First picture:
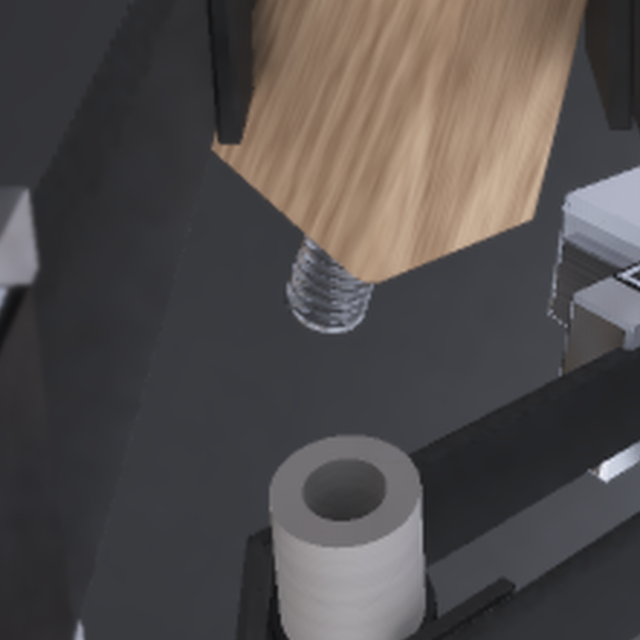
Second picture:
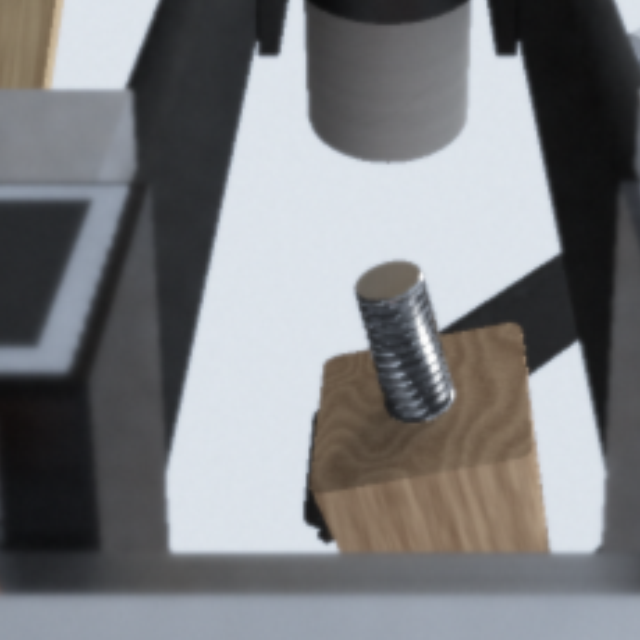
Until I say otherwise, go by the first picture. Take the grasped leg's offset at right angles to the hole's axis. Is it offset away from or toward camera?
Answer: Toward
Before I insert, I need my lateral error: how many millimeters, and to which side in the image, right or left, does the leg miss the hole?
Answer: 1.1 mm, left
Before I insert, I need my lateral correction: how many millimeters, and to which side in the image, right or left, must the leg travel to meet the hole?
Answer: 1.1 mm, right
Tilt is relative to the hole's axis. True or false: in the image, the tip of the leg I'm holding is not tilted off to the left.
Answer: False
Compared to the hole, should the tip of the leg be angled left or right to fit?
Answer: Right.
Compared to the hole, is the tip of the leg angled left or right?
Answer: Left.
